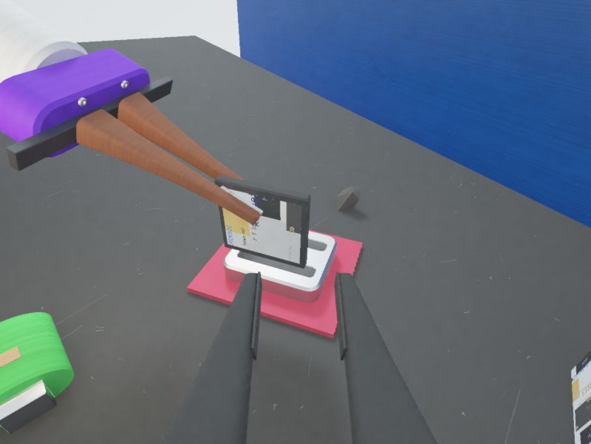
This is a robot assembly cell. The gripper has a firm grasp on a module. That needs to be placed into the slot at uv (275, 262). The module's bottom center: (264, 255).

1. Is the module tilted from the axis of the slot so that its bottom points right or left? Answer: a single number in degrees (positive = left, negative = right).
-0.6

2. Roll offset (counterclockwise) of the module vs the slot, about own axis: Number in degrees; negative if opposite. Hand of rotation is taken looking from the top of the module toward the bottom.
0.3

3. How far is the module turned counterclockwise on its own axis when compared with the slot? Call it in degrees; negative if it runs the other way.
0.3

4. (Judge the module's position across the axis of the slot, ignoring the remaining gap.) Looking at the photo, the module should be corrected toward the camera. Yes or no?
No

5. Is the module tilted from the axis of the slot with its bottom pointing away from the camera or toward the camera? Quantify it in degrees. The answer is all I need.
away, 2.2°

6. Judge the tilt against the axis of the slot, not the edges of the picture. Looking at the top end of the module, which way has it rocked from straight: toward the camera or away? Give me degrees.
Toward the camera, 2.2°

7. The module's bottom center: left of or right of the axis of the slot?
left

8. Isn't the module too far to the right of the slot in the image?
No

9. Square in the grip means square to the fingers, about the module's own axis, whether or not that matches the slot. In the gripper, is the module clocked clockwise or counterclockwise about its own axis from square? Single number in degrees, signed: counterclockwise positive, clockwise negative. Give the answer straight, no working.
0.0
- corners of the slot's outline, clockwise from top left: (242, 247), (316, 268), (312, 277), (236, 256)
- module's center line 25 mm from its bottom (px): (263, 228)
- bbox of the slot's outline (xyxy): [236, 247, 316, 277]
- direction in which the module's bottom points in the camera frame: [-0.02, 0.78, 0.63]
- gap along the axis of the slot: 27.3 mm
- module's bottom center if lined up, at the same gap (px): (275, 236)
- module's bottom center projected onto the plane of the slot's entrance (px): (265, 281)
